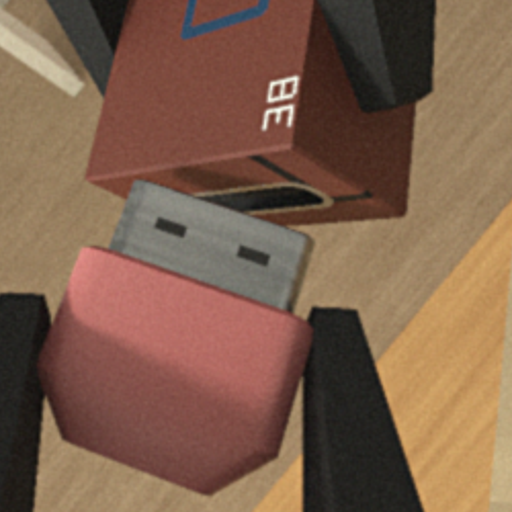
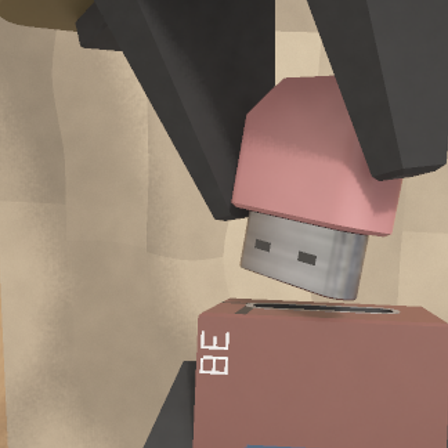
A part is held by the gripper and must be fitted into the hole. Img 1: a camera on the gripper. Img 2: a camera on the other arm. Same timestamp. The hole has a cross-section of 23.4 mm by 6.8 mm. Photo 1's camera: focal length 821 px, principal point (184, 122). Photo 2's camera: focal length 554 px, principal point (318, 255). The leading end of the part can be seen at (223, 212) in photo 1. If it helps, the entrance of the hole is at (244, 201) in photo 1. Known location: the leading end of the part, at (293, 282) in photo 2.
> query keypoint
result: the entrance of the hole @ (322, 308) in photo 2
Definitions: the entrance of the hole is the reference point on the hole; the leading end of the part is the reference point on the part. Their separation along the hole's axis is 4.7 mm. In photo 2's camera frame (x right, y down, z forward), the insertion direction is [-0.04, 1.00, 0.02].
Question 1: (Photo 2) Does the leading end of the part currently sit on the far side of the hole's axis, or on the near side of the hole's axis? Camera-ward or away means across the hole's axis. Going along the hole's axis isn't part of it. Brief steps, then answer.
Photo 2: leading end at (293, 282), hole at (322, 308)
Photo 1: leading end at (223, 212), hole at (244, 201)
Let g be the gap along the axis, d the offset away from photo 2's camera, and s the offset to the right in photo 2
s ≈ -4.8 mm
In photo 2 it looks 3.7 mm out along the axis: 0.99 g + 0.11 d = 3.7
In photo 1 it looks -2.3 mm across the axis (right is positive): 0.71 d - 0.7 s = -2.3
Solving: g = 4.6 mm, d = -8.0 mm
Answer: near side
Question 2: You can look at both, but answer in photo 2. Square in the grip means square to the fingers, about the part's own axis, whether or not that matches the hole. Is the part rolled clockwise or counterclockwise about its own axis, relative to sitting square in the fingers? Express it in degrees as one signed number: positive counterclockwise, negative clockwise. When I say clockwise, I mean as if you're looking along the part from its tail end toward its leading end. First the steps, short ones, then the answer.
Across its leading end, its midline runs from (278, 281) to (308, 282)
Square in the fingers, that would run from (277, 281) to (309, 283)
So it's rolled about 2° counterclockwise
Answer: 2
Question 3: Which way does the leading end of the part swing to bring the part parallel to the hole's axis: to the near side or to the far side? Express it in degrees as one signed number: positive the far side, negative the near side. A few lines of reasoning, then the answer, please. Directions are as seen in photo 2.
If it were straight, the part would be seen about 86° from end-on
It's seen about 82° from end-on
Its tail end leans 86 - 82 = 4° to the near side, so its leading end points to the far side
Answer: -4
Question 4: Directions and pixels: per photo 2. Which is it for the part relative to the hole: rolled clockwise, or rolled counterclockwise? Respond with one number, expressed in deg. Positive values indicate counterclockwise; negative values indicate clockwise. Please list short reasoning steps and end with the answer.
Across its leading end, its midline runs from (278, 281) to (308, 282)
Matched to the hole, that would run from (292, 285) to (295, 279)
So it's rolled about 44° clockwise
Answer: -44
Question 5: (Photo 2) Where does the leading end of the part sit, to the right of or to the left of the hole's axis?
left
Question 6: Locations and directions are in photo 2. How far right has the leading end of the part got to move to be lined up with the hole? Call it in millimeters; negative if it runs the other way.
4.8
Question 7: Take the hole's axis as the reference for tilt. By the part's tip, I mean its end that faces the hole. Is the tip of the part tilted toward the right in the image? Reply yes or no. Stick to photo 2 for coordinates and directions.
no
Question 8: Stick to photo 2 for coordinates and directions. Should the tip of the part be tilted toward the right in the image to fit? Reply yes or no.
yes
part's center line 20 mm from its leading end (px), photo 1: (167, 375)
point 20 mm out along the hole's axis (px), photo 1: (219, 354)
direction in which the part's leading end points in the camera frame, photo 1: [0.33, -0.89, 0.32]
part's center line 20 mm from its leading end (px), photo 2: (318, 151)
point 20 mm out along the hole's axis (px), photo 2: (328, 188)
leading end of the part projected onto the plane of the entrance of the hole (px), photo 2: (292, 312)
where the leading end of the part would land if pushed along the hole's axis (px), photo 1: (230, 176)
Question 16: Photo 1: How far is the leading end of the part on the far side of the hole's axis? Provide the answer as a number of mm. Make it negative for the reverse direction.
-9.0
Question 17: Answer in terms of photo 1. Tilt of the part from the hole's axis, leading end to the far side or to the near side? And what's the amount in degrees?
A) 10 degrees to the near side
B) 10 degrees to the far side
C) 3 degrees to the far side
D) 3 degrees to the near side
D
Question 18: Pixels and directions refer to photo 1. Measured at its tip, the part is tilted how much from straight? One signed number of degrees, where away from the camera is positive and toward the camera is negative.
-3°
